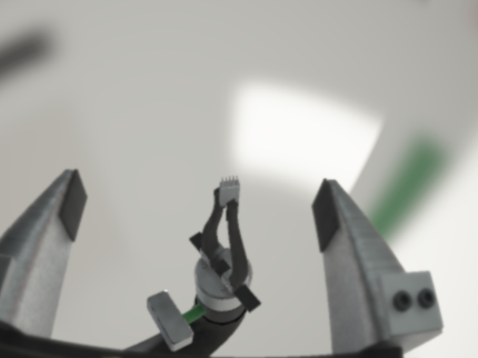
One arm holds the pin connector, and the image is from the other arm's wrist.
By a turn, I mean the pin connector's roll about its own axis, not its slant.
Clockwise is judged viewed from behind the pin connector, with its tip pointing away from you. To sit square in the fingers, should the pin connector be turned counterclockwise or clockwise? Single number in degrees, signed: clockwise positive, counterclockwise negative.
+30
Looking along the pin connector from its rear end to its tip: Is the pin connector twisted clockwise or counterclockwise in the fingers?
Counterclockwise
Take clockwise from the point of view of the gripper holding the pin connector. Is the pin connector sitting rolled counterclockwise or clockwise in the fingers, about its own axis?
Counterclockwise
